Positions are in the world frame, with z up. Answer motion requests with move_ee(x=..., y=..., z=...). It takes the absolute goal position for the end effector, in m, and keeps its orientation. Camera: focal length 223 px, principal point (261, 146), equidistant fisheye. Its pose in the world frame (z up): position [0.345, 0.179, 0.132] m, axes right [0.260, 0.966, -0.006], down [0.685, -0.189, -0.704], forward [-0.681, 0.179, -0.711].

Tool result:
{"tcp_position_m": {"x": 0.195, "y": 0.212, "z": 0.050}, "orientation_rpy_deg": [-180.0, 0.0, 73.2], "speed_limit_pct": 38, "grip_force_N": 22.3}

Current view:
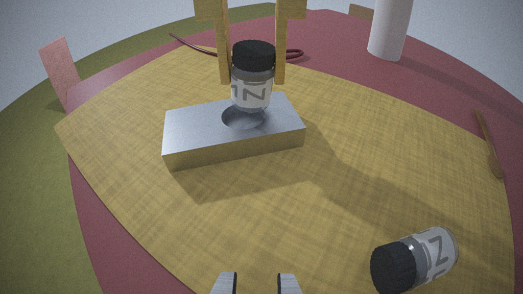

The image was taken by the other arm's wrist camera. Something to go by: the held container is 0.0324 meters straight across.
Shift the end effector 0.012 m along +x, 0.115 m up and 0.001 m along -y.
move_ee(x=0.207, y=0.211, z=0.165)
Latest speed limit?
38%
